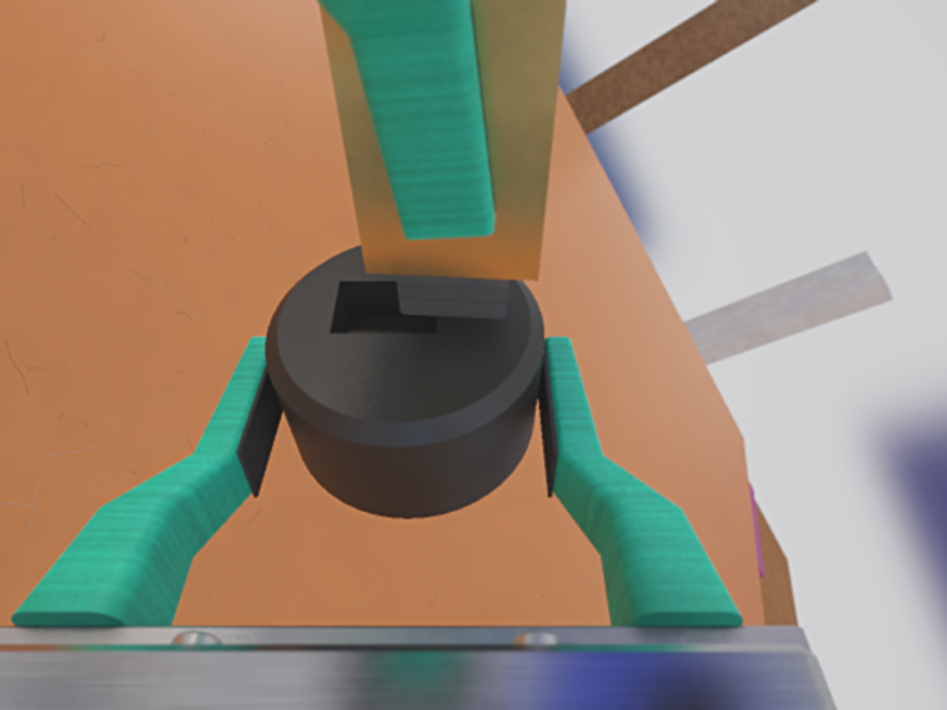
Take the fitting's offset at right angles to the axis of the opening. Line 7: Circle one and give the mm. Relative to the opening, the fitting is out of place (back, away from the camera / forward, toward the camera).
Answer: Forward, toward the camera, 2.0 mm
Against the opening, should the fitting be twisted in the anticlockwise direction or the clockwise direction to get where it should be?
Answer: anticlockwise
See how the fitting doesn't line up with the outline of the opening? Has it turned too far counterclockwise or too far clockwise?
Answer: clockwise
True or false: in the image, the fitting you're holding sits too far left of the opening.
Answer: False
